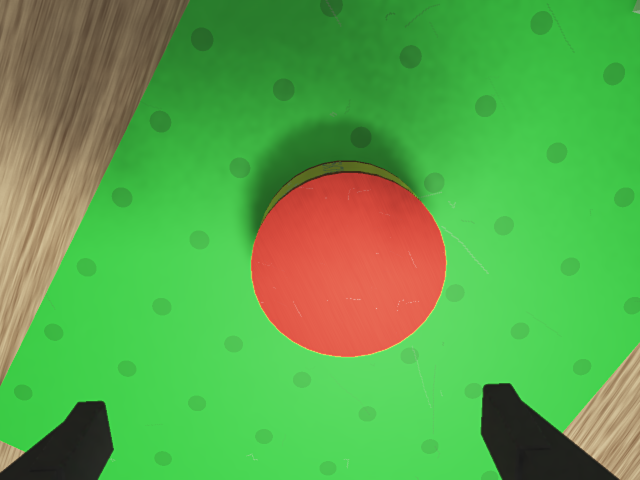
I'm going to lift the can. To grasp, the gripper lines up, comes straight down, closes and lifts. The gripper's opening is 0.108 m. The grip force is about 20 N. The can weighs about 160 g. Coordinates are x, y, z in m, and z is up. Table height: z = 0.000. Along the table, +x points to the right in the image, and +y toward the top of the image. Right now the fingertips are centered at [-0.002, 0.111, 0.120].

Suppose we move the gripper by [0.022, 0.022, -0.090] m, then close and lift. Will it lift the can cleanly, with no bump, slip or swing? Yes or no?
Yes

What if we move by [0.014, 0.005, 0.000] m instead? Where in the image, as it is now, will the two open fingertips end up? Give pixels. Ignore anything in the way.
[157, 410] and [531, 393]

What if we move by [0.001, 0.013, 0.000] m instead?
[110, 388] and [490, 371]

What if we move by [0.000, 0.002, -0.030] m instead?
[141, 364] and [455, 350]

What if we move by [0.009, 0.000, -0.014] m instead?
[156, 397] and [497, 382]

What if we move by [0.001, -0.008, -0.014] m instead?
[131, 420] and [468, 405]

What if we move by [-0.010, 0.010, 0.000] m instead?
[72, 395] and [450, 379]

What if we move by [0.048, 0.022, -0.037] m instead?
[279, 303] and [591, 289]
